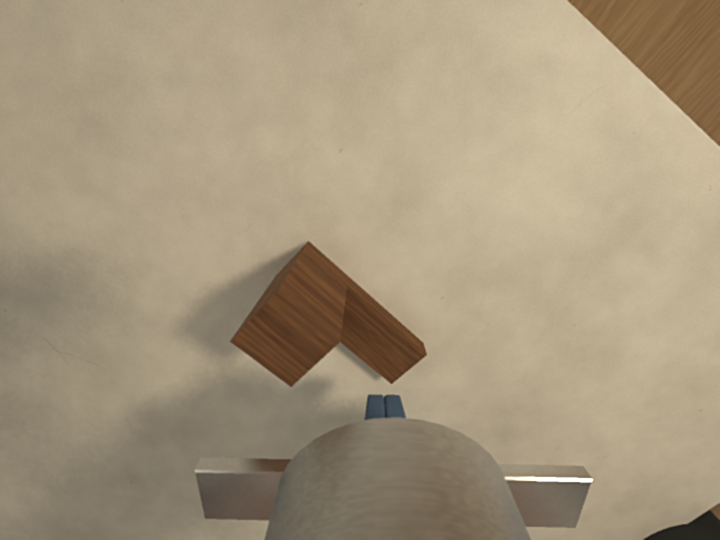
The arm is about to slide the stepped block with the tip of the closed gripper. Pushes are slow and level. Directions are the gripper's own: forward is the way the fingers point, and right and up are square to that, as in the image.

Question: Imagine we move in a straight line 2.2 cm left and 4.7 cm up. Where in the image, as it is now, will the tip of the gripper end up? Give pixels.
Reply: [337, 313]

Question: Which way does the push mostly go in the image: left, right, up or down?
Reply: up

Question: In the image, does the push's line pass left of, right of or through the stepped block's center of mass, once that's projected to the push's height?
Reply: Right of it

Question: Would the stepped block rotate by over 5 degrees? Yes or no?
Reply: Yes

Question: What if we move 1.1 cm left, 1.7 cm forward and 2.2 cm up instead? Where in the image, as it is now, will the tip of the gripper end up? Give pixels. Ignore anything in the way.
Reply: [362, 344]

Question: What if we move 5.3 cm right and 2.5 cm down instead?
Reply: [485, 444]

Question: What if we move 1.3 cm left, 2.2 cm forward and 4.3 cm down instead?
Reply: [356, 433]

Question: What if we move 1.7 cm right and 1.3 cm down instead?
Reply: [417, 424]
